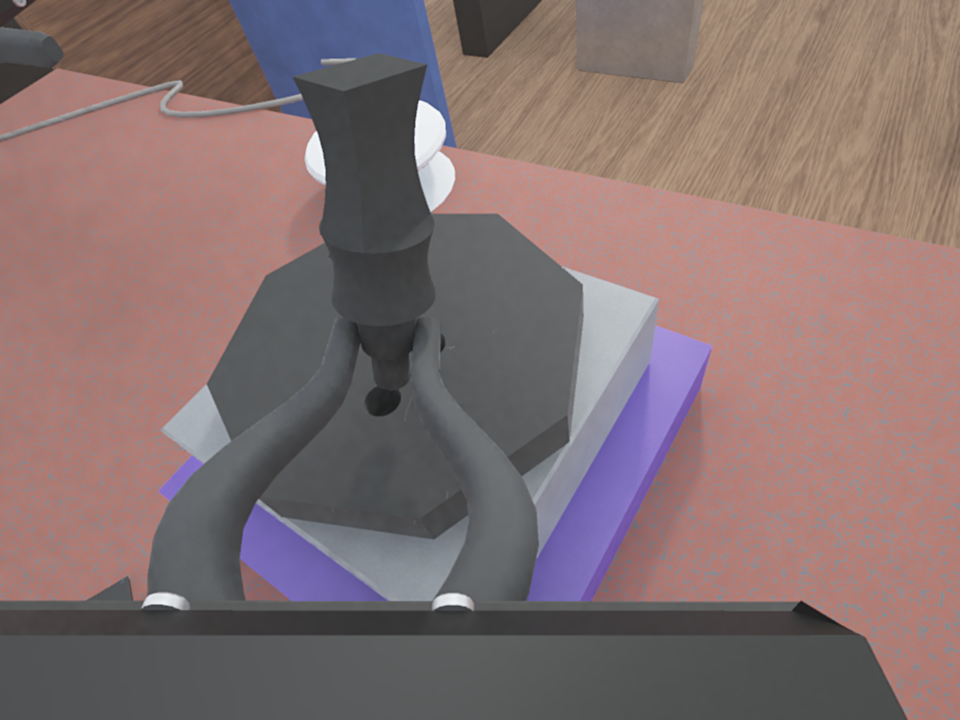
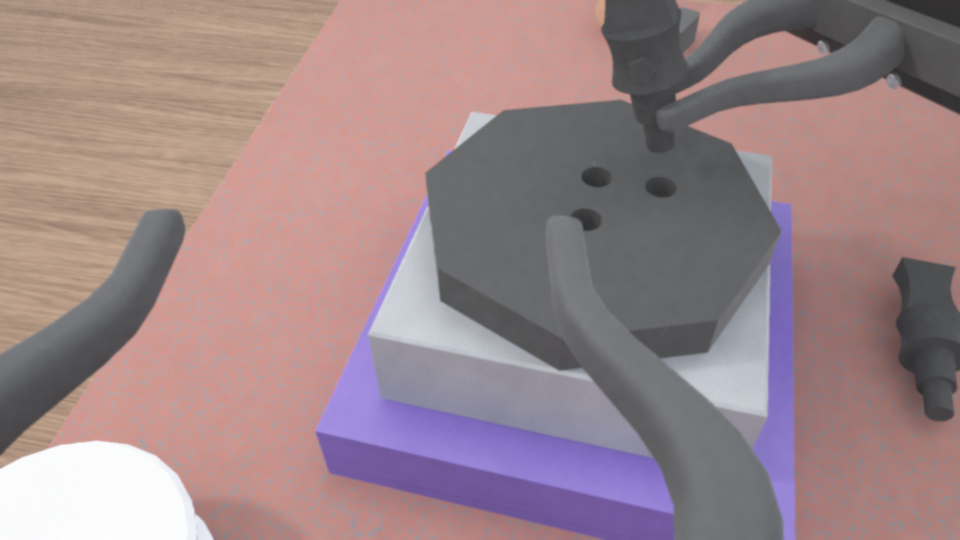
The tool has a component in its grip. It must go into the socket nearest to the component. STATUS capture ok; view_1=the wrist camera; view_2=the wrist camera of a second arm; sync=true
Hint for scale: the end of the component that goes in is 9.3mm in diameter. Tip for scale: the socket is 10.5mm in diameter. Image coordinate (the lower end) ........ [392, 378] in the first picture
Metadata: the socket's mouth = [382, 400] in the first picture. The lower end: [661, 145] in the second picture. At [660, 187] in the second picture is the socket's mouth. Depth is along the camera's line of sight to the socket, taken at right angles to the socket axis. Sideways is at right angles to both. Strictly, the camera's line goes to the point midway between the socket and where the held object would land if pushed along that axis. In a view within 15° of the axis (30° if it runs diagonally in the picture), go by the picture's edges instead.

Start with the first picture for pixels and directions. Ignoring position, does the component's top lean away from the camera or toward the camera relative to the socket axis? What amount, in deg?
Away, 5.8 deg
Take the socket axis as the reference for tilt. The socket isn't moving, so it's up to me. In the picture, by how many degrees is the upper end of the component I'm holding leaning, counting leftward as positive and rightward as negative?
-16.0°
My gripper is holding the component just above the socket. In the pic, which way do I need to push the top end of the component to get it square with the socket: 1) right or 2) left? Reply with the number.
2
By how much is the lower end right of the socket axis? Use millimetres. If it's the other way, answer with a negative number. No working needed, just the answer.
5
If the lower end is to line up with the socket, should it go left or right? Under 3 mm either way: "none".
Left
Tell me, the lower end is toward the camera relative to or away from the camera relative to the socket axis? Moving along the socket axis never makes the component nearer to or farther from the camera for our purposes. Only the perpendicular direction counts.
Toward
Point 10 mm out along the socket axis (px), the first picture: [371, 380]
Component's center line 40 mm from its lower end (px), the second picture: [642, 31]
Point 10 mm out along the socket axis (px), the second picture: [665, 163]
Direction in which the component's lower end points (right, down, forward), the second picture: [0.28, 0.73, 0.62]
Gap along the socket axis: 12 mm
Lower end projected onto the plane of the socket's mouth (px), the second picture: [655, 174]
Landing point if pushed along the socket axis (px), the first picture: [405, 402]
